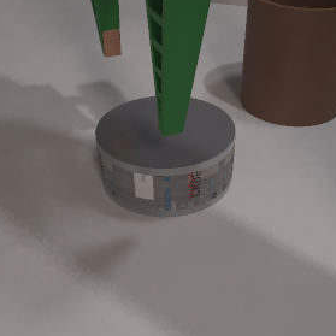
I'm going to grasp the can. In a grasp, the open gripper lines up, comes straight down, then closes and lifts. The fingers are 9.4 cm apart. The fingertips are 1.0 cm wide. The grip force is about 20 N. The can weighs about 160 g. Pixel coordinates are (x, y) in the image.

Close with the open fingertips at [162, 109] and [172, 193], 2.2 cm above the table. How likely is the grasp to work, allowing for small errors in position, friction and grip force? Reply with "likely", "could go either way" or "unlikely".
likely
